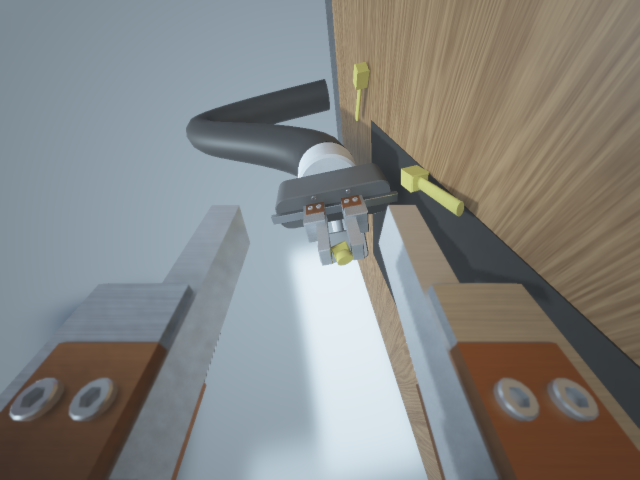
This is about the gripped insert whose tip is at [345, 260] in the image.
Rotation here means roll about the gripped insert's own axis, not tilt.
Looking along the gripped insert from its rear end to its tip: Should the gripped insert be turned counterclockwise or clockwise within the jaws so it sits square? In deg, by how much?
Counterclockwise, 16°
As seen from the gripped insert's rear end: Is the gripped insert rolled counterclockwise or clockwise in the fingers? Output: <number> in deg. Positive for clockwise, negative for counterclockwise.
+16
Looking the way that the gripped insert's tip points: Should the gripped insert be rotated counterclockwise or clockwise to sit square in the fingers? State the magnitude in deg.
Counterclockwise, 16°
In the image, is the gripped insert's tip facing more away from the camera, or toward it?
Toward
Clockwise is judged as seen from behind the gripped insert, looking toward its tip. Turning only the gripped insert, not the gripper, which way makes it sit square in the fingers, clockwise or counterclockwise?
Counterclockwise
